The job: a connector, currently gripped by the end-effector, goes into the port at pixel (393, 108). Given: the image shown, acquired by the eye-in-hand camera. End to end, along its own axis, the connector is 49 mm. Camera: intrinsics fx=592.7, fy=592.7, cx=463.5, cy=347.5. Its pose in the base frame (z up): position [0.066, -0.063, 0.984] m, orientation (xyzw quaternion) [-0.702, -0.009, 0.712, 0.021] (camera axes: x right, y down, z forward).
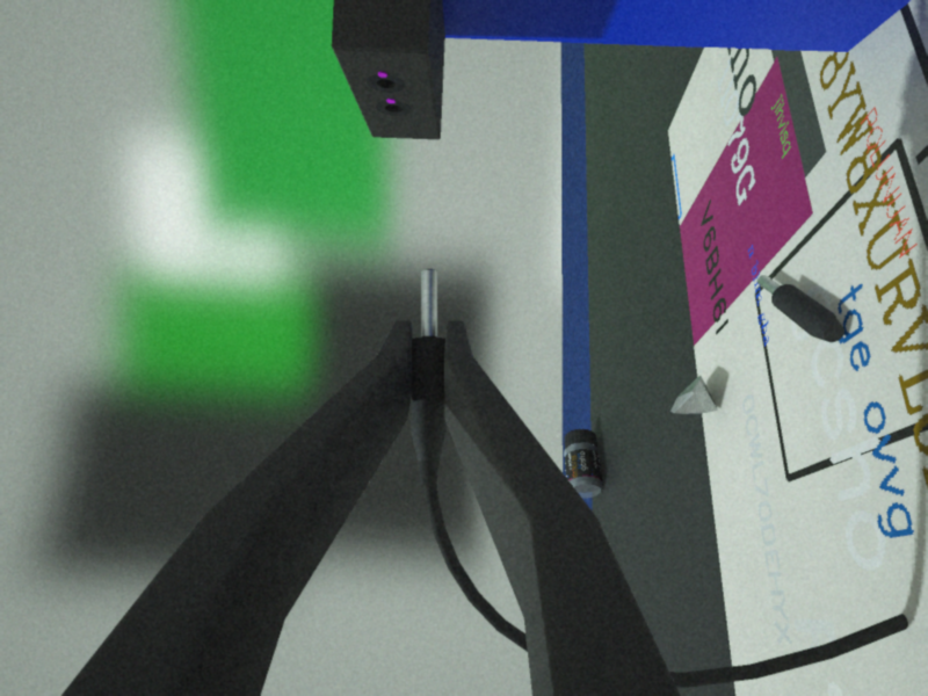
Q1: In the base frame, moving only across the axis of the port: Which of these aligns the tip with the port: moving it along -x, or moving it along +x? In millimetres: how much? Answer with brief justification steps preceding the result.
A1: Move right ≈ -11.2 mm, along [-0.11, 0.00, -0.99]
Move to the far side ≈ 2.0 mm, along [-0.99, 0.00, 0.11]
x: -11.2 × -0.11 + 2.0 × -0.99 = -0.7 mm
So: -x, 0.7 mm

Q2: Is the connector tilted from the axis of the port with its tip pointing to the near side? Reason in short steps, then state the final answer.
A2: If it were straight, the connector would be seen about 82° from end-on
It's seen about 78° from end-on
Its tail end leans 82 - 78 = 4° to the near side, so its tip points to the far side
So: no

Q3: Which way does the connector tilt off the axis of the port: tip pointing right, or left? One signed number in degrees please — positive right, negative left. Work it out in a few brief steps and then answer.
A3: Tip at (429, 269)
30 mm back along its center line: (429, 385)
If it were straight, that would be at (424, 385)
The difference has a component of 4.3 px right
At about 3.89 px/mm, that's 4.3 / 3.89 = 1.1 mm
Its tail end leans asin(1.1 / 30) = 2° that way, so its tip points left
So: -2

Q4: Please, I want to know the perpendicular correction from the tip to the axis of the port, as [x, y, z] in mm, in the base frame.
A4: [-0.7, 0.0, 11.3]

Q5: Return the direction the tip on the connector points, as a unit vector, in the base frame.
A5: [-0.05, 1.00, 0.04]
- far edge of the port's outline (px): (393, 111)
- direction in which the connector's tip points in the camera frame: [0.00, -1.00, 0.07]
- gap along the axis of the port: 42.0 mm
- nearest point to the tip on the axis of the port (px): (386, 268)
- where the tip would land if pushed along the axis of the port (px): (436, 108)
